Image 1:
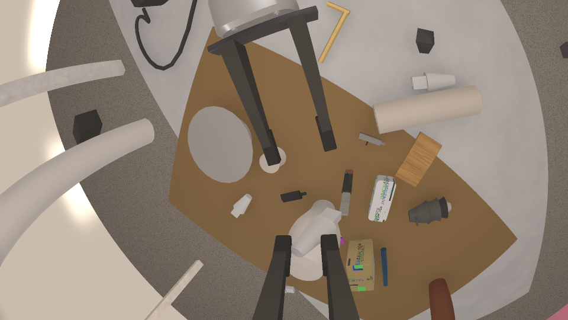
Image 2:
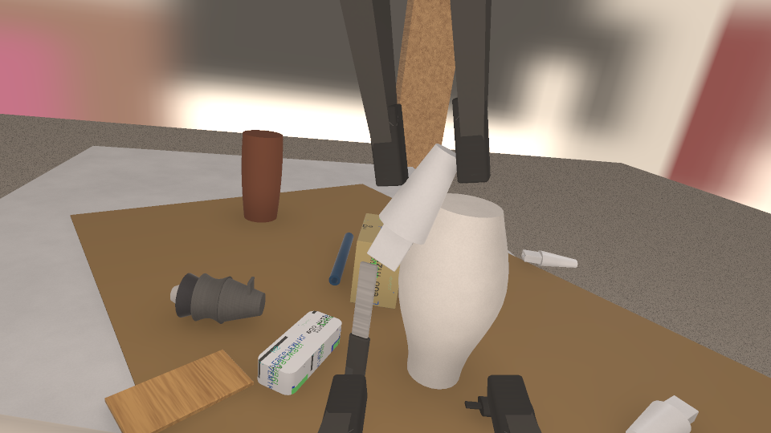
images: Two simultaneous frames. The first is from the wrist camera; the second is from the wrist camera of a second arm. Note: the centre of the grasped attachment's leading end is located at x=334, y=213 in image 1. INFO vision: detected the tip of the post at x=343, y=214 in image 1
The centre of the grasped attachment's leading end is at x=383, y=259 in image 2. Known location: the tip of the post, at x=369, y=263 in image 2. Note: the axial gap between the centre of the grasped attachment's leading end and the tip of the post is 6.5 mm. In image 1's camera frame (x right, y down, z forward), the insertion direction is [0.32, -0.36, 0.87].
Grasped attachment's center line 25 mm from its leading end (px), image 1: x=317, y=230
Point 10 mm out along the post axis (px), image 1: x=342, y=222
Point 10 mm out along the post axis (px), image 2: x=372, y=242
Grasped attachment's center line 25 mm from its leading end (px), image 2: x=413, y=210
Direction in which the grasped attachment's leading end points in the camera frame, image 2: [-0.45, 0.79, 0.40]
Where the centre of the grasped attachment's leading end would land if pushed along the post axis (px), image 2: x=381, y=273
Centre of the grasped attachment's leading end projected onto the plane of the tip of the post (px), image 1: x=335, y=208
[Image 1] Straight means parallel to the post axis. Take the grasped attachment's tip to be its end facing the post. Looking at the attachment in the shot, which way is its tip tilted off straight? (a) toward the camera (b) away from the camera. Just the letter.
a
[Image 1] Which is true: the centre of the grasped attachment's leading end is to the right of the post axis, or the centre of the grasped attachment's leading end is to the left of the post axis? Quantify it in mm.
Left, 8 mm
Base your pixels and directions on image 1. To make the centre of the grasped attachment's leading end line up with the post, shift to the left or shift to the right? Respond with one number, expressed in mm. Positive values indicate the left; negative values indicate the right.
-8
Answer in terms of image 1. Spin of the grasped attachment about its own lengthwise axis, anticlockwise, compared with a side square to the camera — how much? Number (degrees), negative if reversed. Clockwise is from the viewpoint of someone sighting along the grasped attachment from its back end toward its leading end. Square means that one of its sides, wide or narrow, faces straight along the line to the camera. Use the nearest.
30.6
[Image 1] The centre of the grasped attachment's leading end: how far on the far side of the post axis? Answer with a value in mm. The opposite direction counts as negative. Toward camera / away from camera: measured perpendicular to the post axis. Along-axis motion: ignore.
-5
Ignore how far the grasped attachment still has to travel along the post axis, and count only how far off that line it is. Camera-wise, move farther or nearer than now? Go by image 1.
Farther
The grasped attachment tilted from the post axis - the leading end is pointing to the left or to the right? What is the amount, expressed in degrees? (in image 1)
Right, 20.8°
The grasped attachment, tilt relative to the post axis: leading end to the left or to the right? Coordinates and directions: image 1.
Right
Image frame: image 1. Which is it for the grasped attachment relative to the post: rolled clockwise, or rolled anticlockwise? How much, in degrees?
0.0°
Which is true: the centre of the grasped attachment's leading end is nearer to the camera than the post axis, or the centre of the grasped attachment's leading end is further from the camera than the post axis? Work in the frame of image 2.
Nearer
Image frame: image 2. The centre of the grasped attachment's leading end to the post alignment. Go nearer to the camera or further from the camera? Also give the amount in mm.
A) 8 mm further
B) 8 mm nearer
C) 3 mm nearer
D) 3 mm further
A
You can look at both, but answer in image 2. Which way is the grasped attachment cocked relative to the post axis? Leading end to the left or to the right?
Left
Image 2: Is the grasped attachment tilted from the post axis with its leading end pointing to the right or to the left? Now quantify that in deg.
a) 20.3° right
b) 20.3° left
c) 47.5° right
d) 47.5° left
b
